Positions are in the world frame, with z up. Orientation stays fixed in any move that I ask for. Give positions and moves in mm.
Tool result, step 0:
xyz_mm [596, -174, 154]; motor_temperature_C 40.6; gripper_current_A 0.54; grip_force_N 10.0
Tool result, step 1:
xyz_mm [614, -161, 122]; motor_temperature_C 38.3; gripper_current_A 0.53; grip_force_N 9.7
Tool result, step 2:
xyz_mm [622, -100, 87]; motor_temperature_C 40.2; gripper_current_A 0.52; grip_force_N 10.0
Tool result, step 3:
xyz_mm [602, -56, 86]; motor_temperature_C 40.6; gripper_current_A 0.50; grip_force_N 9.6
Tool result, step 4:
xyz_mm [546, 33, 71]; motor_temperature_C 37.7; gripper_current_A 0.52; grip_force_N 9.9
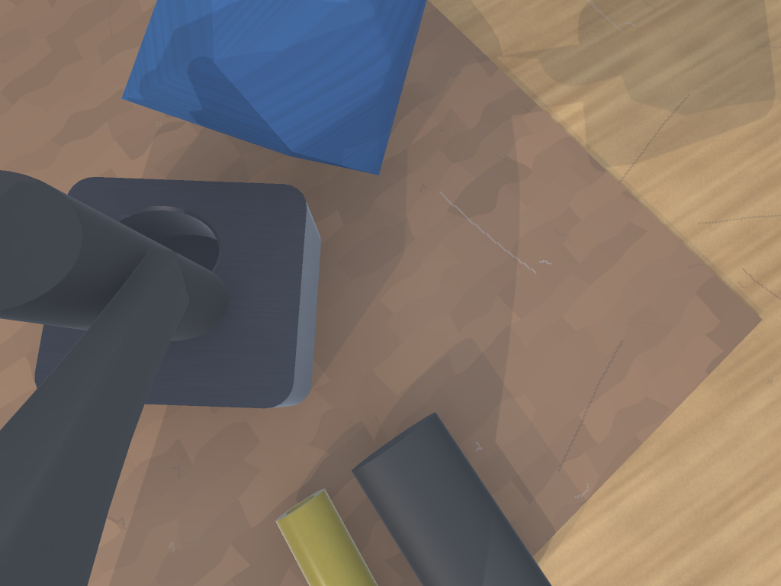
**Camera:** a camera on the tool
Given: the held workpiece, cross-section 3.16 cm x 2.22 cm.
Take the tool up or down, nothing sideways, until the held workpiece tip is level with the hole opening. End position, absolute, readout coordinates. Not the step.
[546, 33, 67]
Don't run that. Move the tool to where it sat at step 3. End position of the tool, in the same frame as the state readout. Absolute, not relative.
[602, -56, 86]
